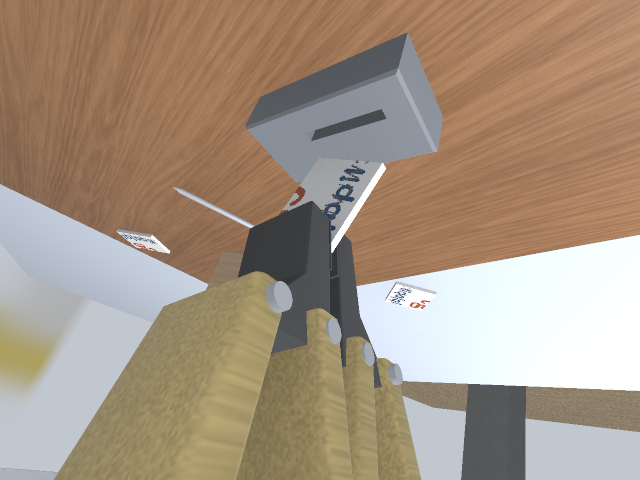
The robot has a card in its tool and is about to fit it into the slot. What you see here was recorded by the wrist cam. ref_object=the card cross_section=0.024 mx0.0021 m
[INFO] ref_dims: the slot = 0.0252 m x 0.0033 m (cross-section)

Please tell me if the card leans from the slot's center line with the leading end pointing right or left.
Right

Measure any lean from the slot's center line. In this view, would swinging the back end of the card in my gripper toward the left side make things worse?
Yes

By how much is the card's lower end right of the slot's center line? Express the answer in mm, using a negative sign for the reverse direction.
+5

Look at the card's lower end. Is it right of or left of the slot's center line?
Right

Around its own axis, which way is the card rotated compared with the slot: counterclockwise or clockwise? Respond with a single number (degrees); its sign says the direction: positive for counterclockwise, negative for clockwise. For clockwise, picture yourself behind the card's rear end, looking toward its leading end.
0

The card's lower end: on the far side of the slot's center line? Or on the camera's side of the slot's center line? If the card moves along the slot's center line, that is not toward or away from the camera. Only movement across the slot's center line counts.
Far side

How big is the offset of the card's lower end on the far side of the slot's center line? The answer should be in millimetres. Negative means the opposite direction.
+3

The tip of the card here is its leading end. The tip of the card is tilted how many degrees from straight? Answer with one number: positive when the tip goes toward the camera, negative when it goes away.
+13°

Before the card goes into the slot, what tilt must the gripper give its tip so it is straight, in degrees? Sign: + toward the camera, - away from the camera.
-13°

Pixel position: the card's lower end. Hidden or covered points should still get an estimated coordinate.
x=350, y=161

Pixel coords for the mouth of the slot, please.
x=343, y=126

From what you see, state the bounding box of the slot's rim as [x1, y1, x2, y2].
[304, 109, 386, 141]

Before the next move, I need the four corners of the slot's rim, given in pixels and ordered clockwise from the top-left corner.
x=304, y=133, x=381, y=109, x=386, y=118, x=310, y=141

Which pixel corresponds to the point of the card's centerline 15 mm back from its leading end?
x=321, y=204

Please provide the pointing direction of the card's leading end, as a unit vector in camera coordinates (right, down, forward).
[0.53, -0.81, 0.24]

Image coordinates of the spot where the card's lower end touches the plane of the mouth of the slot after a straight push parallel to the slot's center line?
x=357, y=139

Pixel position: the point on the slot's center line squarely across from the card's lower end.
x=335, y=148
